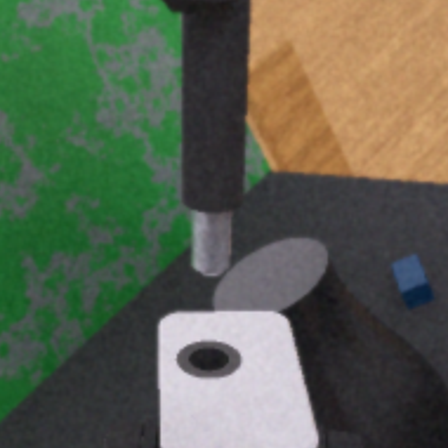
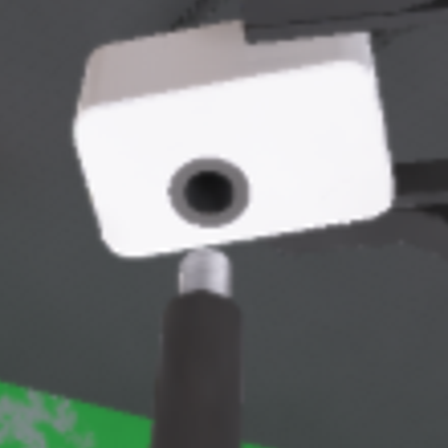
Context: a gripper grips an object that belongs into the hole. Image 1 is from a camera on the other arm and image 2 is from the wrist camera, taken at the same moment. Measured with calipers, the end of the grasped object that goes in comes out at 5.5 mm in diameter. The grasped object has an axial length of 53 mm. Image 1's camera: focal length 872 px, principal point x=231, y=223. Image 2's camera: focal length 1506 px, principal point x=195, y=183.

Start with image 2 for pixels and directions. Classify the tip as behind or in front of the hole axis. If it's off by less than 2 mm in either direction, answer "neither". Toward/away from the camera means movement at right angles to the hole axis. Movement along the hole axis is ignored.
neither
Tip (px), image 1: x=211, y=269
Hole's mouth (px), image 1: x=209, y=359
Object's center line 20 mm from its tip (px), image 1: x=213, y=139
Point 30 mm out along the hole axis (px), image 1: x=213, y=177
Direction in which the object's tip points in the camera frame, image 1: [-0.03, 0.90, 0.44]
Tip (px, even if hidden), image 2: x=205, y=265
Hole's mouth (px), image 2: x=209, y=192
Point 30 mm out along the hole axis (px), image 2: x=201, y=342
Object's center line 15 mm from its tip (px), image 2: x=201, y=346
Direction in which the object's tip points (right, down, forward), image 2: [0.03, -0.51, 0.86]
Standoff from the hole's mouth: 16 mm
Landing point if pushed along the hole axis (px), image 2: x=209, y=192
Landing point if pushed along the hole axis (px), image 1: x=209, y=359
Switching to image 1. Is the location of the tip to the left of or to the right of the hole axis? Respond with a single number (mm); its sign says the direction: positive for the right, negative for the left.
0
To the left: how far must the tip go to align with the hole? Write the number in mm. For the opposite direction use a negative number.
0
